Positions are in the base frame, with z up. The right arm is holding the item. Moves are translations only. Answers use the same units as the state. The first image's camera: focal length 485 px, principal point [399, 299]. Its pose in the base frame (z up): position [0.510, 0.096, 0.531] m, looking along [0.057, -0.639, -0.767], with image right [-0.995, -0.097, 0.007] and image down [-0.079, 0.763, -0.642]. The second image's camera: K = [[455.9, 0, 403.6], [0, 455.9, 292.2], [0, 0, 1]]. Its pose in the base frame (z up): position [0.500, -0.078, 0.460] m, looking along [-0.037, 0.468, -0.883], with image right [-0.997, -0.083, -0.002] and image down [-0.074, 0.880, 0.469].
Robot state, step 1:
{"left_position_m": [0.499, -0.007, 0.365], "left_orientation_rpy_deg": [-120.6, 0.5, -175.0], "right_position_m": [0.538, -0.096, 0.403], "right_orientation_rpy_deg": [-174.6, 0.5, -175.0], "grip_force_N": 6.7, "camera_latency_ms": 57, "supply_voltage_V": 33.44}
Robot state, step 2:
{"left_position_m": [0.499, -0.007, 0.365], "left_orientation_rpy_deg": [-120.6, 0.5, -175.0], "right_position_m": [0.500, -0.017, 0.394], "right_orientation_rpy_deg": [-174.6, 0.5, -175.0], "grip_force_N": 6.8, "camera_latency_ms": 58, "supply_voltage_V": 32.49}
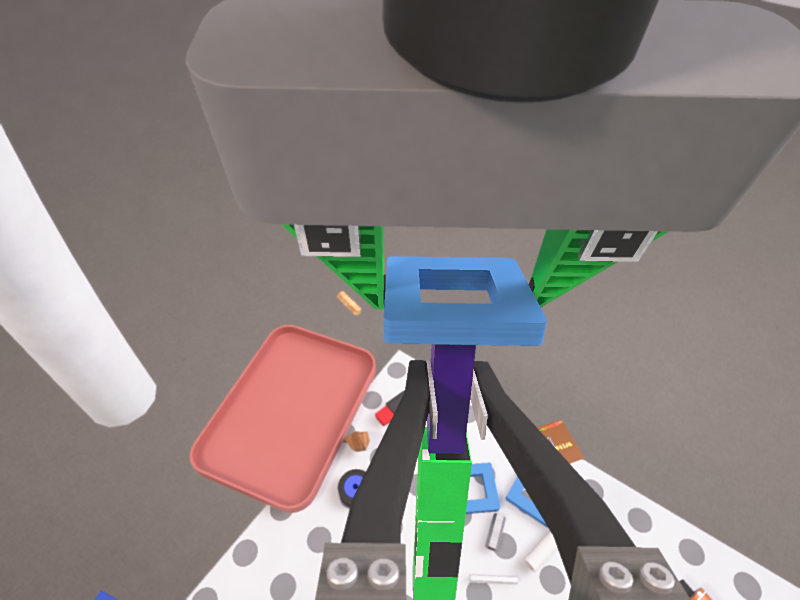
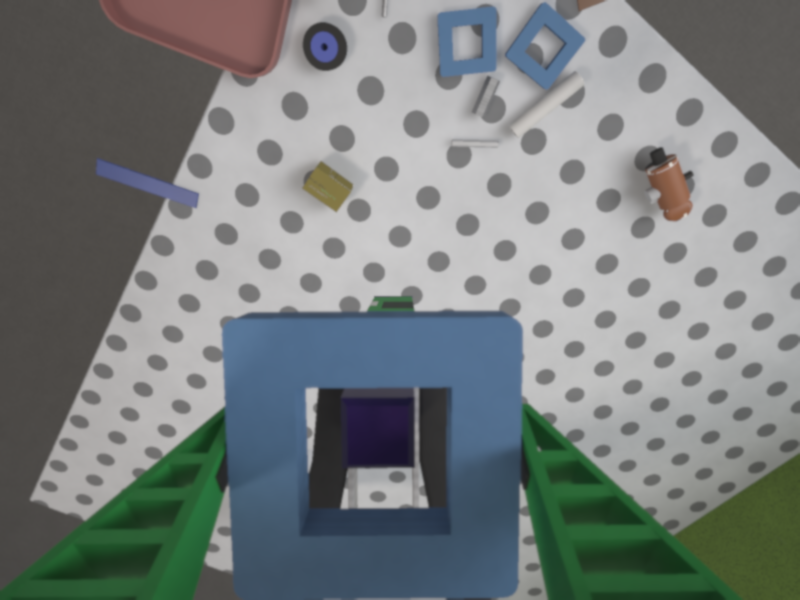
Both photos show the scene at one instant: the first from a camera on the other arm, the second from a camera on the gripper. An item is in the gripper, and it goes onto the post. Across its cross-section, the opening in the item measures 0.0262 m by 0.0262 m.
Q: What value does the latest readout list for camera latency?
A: 58 ms
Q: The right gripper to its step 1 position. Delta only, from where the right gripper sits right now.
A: [0.038, -0.079, 0.009]
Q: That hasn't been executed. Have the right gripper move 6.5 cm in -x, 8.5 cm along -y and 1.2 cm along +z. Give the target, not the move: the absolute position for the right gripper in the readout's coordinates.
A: [0.435, -0.102, 0.406]
